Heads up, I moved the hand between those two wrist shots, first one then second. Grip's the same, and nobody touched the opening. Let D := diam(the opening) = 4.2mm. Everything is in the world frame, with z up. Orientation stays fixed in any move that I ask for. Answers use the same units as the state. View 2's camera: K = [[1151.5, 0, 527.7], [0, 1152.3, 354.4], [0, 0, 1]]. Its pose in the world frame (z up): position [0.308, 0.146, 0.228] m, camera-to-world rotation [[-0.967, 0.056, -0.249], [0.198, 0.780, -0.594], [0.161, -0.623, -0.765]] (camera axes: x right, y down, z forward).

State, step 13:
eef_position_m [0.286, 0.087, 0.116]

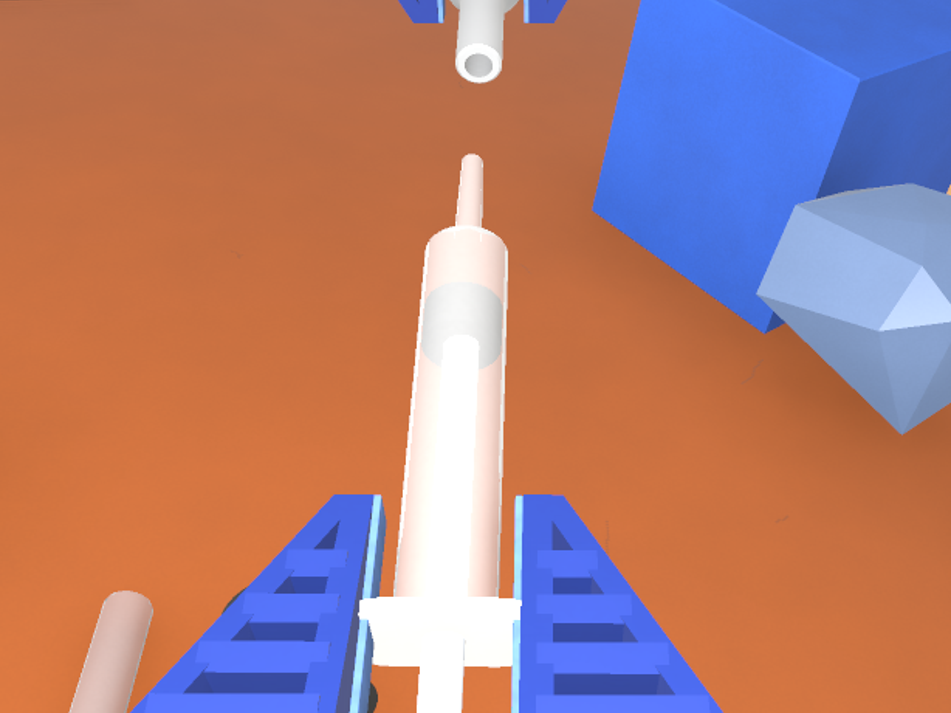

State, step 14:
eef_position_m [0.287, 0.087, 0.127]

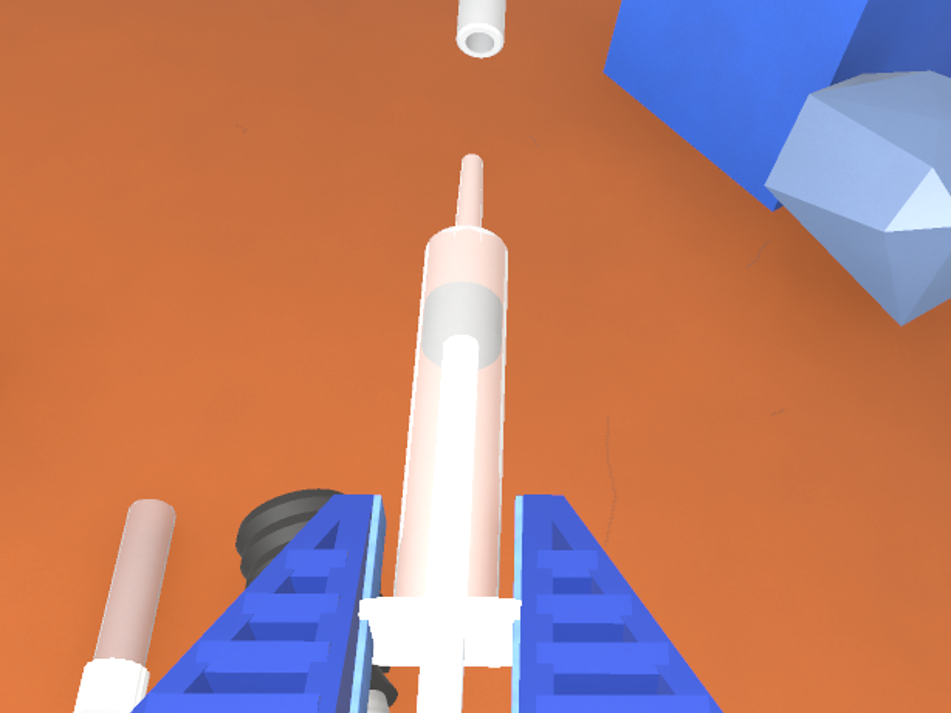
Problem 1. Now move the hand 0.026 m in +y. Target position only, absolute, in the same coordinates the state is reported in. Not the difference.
[0.287, 0.113, 0.127]

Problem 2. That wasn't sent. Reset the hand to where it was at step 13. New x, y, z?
[0.286, 0.087, 0.116]
